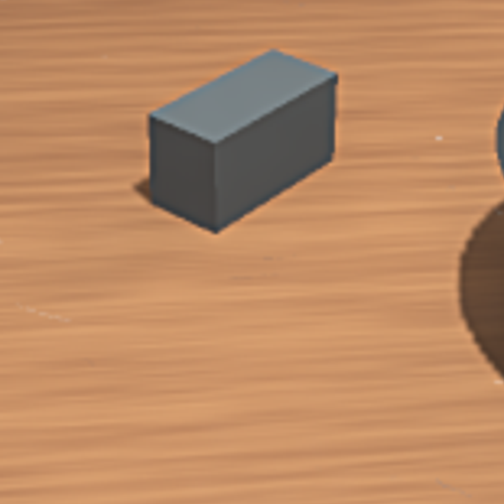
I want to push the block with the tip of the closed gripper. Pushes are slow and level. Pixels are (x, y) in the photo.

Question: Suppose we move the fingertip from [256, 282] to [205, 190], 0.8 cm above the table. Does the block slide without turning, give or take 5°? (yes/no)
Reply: no
